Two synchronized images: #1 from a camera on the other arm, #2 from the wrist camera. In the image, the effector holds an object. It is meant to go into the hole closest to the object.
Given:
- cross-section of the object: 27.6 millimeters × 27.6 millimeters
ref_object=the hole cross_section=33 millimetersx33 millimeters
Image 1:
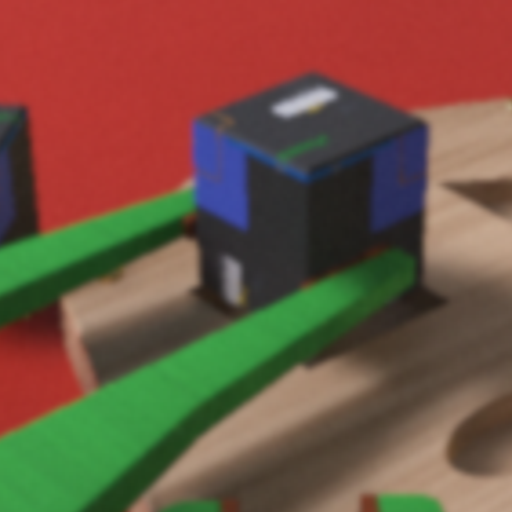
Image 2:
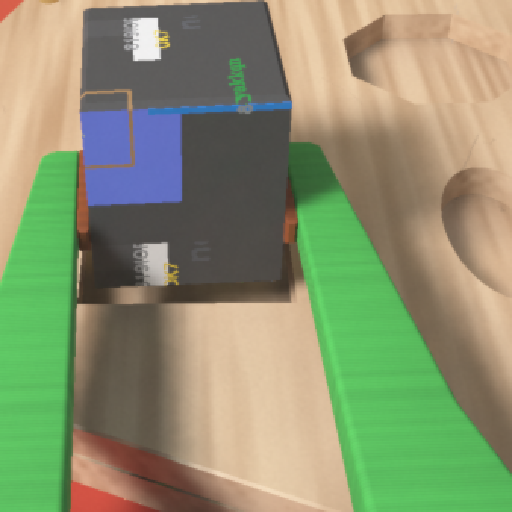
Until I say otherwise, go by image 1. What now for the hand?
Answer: Turn the object 2.5° clockwise, as seen from its upper end. Then guide it straight in.
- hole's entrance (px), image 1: (318, 295)
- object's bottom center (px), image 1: (310, 287)
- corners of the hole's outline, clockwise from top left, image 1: (185, 289), (326, 228), (452, 301), (308, 371)
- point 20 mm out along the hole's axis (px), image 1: (319, 194)
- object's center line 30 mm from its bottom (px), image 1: (310, 132)
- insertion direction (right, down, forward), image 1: [0.02, 0.73, 0.69]
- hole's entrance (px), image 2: (185, 232)
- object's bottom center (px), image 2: (182, 229)
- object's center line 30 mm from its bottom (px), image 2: (180, 65)
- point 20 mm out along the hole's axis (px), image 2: (184, 130)
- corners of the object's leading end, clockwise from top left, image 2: (101, 183), (255, 176), (274, 280), (101, 288)
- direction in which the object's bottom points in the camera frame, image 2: [0.04, 0.77, 0.64]
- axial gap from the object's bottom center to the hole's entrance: 1.9 mm
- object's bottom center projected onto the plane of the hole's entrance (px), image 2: (182, 238)
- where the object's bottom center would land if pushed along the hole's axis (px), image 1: (310, 296)
